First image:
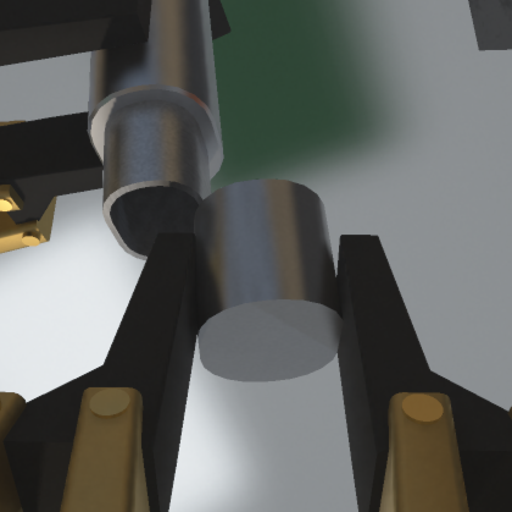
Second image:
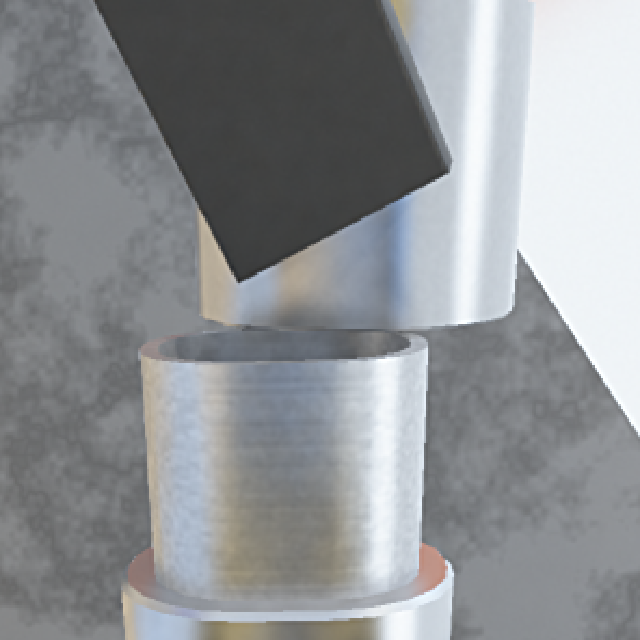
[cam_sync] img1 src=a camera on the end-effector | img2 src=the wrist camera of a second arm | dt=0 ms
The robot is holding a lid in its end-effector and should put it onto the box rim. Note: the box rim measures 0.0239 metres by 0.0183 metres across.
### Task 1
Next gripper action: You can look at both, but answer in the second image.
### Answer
Twist the lid 10.9° counterclockwise, as seen from its rear end. Shift the lid 6.3 mm left and 17.3 mm toward the camera. Then slide it straight on.
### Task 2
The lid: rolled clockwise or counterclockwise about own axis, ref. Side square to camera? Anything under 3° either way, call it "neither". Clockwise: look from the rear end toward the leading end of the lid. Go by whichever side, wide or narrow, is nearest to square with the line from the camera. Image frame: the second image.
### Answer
clockwise
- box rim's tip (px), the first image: [160, 224]
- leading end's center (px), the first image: [259, 231]
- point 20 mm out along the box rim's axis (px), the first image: [163, 319]
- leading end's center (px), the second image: [354, 309]
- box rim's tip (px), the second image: [283, 344]
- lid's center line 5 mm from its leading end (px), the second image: [355, 253]
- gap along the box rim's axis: 0.4 mm
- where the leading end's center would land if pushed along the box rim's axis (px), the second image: [354, 314]
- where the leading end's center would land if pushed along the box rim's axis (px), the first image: [258, 229]
